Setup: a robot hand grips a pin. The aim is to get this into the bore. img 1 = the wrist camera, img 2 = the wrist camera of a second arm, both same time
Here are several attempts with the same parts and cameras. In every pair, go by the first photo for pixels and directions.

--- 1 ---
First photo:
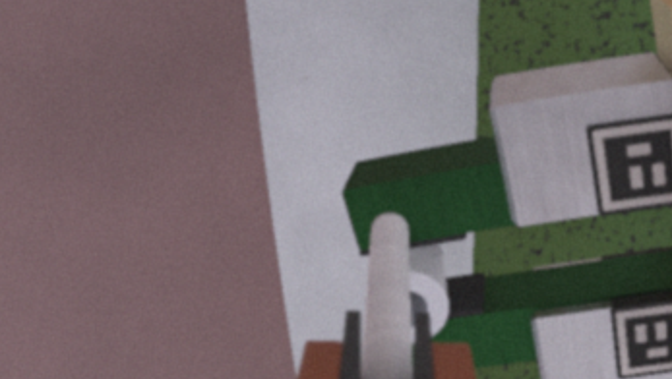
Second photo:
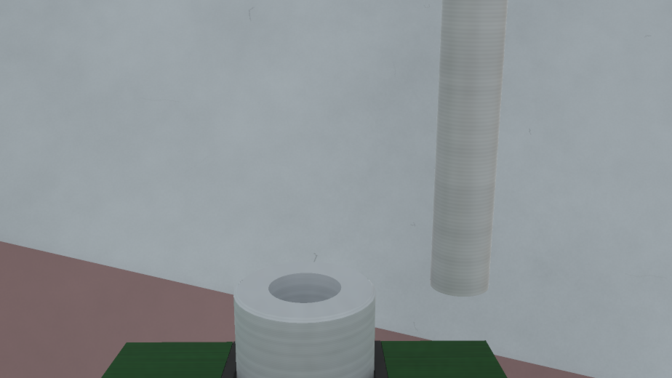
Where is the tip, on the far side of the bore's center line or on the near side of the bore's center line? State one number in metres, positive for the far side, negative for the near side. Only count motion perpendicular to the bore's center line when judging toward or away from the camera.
-0.016

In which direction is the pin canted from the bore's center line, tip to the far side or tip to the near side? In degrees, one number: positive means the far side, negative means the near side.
0

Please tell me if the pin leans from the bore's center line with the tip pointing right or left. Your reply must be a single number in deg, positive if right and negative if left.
0
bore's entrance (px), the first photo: [406, 309]

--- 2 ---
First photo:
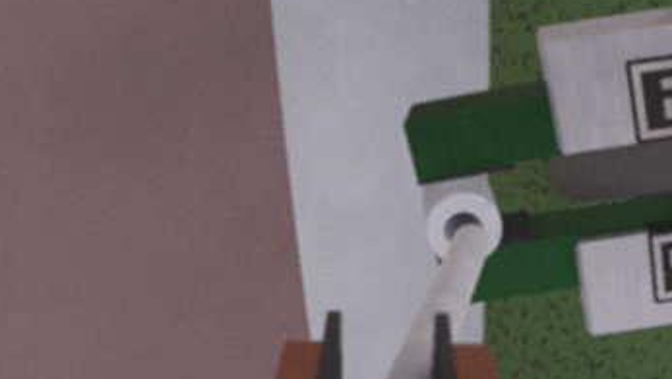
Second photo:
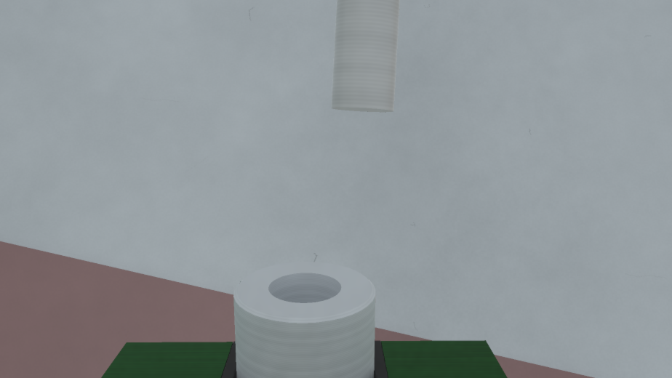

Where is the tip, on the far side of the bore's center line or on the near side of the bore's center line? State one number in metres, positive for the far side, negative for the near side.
-0.006

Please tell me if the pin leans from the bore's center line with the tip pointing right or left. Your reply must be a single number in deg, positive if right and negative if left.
14
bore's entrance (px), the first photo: [463, 230]

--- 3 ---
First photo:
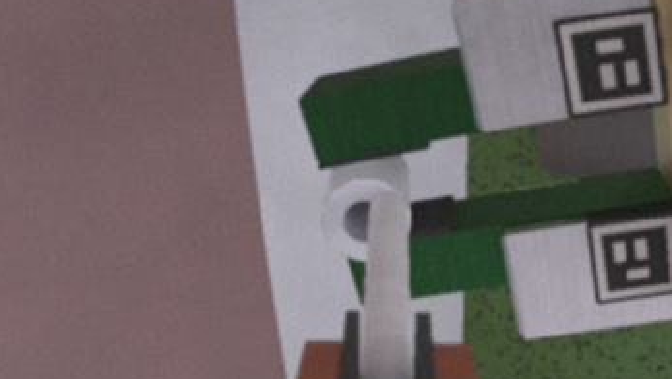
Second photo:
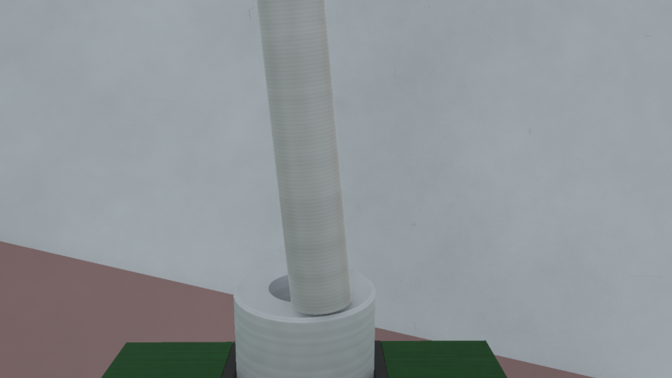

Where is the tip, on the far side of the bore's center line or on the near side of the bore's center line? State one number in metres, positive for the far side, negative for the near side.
-0.003

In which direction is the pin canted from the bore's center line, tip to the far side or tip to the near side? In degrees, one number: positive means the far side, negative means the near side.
-5

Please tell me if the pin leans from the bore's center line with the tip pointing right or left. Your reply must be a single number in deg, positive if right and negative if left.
-1
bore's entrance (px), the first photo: [365, 221]
